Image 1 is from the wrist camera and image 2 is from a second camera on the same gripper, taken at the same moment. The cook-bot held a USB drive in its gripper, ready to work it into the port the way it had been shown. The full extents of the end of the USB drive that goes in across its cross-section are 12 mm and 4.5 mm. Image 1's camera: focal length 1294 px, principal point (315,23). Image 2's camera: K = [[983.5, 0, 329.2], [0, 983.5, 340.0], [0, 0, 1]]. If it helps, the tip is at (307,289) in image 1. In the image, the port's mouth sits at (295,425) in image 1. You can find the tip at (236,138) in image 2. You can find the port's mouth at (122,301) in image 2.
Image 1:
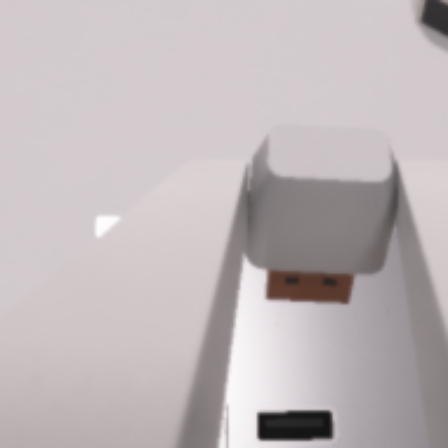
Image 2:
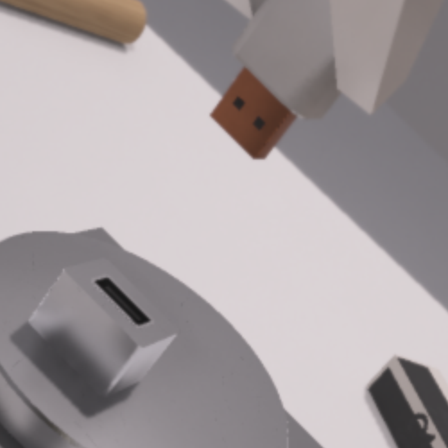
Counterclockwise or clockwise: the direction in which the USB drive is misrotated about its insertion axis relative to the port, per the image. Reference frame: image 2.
clockwise

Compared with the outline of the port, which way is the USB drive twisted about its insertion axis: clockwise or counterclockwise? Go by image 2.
It's twisted clockwise.

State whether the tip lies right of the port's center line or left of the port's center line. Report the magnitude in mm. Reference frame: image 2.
left, 1.0 mm

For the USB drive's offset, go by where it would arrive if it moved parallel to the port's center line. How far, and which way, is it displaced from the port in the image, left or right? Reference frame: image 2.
1.0 mm left
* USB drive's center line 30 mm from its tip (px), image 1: (328,162)
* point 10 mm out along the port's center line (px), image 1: (300,397)
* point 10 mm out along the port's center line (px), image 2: (149,264)
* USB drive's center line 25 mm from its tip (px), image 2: (319,25)
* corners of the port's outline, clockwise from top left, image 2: (93,281), (108,276), (152,321), (137,326)
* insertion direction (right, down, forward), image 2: [-0.60, 0.69, 0.41]
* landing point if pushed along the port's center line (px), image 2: (121,295)
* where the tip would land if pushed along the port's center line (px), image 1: (286,419)

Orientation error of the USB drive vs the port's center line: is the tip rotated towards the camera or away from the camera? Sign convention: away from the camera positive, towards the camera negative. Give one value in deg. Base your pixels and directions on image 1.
0

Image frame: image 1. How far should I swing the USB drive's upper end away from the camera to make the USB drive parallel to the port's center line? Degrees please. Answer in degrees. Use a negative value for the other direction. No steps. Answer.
0
